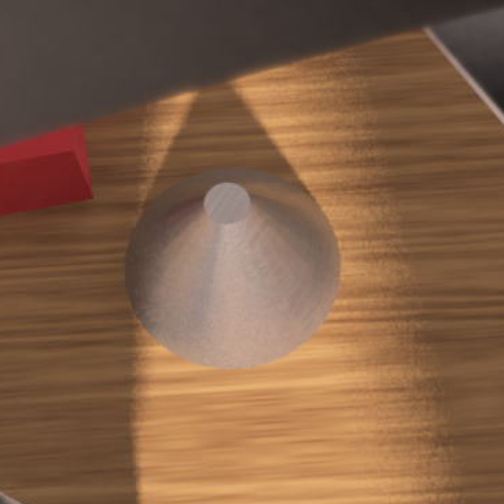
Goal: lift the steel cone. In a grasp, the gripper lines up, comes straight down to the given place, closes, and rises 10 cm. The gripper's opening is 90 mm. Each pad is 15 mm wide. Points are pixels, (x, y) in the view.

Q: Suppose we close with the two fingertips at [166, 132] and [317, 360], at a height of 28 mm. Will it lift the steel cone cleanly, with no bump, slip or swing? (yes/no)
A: no
